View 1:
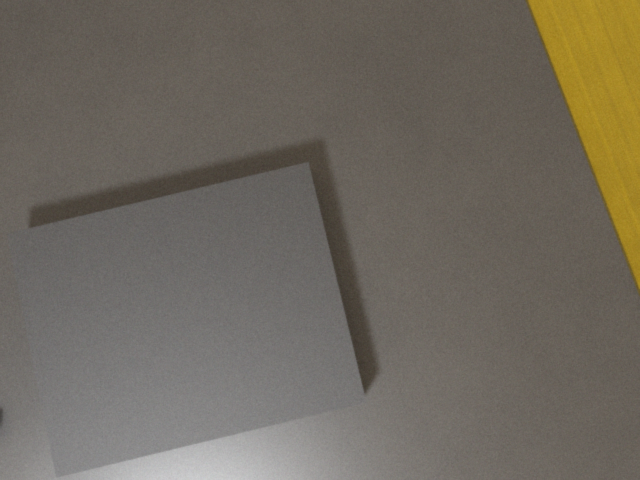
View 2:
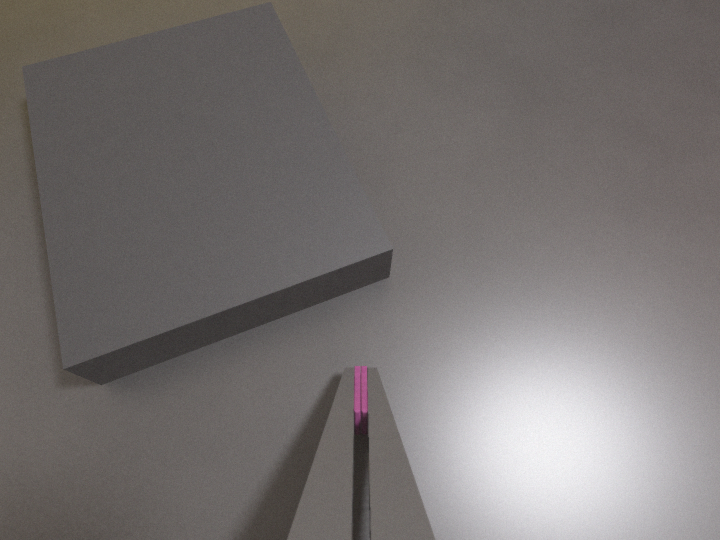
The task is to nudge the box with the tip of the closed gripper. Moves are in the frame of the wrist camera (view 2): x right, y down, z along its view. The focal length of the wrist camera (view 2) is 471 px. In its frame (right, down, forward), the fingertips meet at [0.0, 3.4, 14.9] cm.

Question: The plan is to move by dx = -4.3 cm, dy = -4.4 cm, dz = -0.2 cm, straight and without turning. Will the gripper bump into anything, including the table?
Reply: Yes.

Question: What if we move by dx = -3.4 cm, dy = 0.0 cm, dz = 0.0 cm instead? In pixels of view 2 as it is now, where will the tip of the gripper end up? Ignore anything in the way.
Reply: [254, 376]

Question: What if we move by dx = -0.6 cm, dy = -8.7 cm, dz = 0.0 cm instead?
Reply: [342, 100]

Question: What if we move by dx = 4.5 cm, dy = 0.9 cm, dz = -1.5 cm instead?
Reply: [519, 420]
